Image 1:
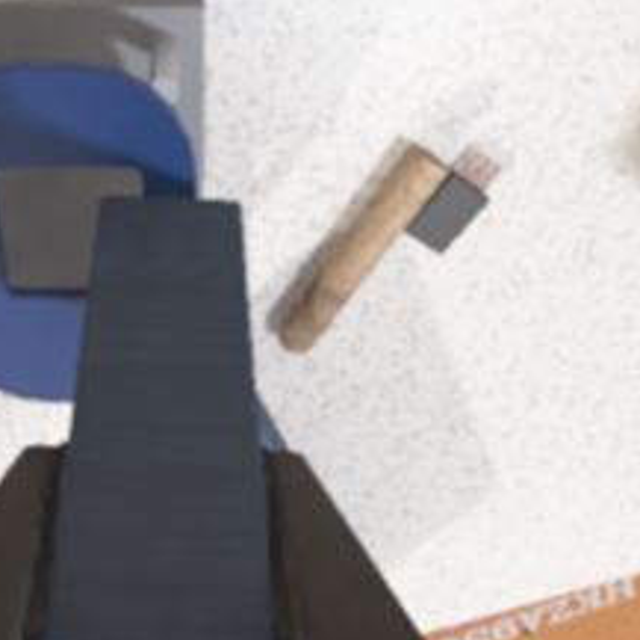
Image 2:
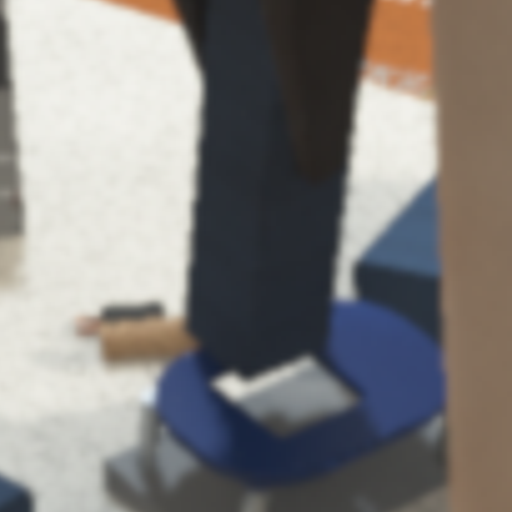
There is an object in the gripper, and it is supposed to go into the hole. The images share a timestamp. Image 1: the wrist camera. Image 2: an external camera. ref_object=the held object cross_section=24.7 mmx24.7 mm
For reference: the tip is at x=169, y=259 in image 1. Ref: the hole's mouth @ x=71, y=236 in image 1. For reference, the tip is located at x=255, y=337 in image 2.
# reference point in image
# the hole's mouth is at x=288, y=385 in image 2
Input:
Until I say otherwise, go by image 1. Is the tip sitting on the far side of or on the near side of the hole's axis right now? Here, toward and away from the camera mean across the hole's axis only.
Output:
Far side
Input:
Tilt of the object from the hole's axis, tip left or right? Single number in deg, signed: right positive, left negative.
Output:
0
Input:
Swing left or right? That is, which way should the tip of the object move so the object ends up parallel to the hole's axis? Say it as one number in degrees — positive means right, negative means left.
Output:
0
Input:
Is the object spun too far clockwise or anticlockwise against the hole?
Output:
clockwise
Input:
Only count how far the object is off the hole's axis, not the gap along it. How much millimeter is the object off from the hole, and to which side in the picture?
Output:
18 mm to the right
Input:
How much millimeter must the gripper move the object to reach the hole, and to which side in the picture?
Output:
18 mm to the left
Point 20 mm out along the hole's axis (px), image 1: x=60, y=300
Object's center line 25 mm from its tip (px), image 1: x=167, y=342
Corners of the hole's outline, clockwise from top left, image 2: x=208, y=375, x=295, y=336, x=368, y=395, x=280, y=436
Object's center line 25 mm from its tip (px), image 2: x=264, y=248
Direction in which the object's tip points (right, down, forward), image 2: [-0.05, 0.75, 0.66]
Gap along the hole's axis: 0 mm
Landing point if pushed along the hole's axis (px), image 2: x=255, y=338
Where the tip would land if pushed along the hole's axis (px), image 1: x=169, y=259
